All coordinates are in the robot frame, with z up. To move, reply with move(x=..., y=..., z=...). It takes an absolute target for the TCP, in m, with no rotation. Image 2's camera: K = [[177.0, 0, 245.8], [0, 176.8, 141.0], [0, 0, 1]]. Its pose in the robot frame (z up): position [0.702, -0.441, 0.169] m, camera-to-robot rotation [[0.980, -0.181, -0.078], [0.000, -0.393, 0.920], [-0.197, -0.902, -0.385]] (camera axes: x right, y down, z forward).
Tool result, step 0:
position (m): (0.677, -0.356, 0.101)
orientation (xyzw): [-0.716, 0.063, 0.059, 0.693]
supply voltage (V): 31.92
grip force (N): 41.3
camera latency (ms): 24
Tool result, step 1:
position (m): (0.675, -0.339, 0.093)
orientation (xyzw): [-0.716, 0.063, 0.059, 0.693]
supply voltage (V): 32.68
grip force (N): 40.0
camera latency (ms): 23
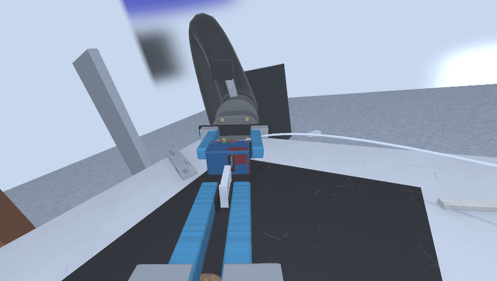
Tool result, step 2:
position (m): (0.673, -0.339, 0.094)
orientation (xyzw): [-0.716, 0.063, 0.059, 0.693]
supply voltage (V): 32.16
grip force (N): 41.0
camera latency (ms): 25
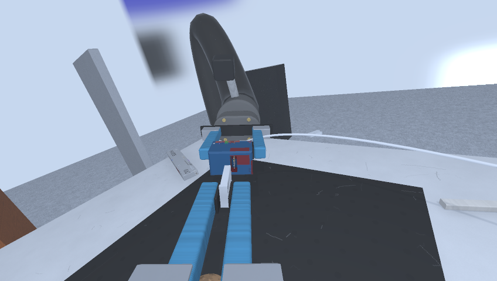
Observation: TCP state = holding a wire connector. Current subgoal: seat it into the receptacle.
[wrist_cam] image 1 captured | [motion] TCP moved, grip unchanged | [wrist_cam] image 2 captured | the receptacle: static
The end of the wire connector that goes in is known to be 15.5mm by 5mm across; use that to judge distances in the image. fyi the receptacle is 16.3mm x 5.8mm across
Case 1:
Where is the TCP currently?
(0.673, -0.339, 0.094)
